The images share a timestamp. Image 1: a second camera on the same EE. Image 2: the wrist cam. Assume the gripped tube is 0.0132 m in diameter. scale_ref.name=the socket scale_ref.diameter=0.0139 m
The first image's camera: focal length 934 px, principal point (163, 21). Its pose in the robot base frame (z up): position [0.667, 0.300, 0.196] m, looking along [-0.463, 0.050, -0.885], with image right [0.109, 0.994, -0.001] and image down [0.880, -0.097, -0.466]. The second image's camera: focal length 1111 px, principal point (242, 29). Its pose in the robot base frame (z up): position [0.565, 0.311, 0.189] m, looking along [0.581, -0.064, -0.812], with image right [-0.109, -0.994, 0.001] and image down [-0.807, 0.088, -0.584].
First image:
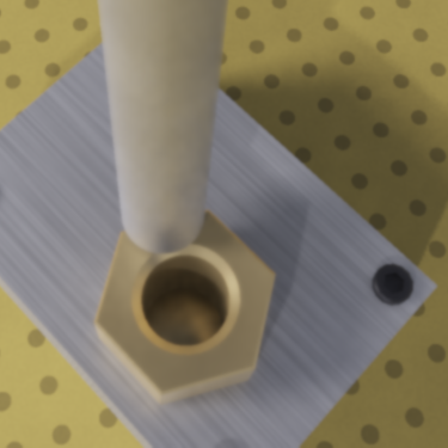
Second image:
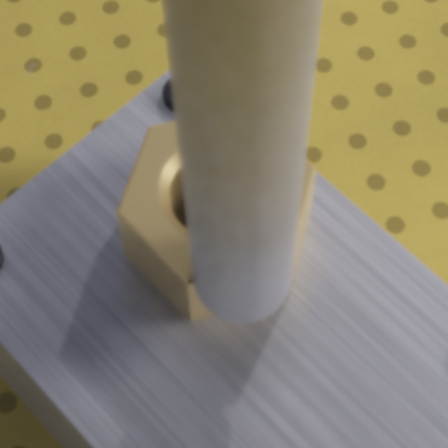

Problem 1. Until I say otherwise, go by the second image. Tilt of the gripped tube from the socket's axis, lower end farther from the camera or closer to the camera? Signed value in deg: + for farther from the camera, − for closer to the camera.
4
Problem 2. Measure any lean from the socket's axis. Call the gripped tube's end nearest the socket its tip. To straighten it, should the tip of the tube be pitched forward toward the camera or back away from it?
The tip should be pitched forward toward the camera.
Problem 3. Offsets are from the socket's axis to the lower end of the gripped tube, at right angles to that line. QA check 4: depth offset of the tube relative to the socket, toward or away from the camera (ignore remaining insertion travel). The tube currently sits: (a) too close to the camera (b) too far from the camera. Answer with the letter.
a
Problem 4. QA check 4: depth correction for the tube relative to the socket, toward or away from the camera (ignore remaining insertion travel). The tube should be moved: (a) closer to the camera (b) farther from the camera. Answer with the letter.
b
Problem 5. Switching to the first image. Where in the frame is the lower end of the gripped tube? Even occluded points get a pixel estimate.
(163, 213)
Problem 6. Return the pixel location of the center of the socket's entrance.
(185, 297)
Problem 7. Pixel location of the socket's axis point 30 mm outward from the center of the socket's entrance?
(190, 249)
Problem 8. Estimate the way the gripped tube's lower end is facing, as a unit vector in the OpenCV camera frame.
[0.00, 0.53, 0.85]
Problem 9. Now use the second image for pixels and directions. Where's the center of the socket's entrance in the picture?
(217, 188)
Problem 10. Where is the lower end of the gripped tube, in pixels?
(242, 274)
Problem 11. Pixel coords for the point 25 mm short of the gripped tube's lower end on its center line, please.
(242, 200)
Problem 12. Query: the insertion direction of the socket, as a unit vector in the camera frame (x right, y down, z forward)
[0.00, 0.58, 0.81]
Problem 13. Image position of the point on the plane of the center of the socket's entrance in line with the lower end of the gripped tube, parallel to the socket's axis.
(242, 276)
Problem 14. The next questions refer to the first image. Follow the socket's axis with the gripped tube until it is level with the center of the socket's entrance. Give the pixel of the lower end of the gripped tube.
(163, 214)
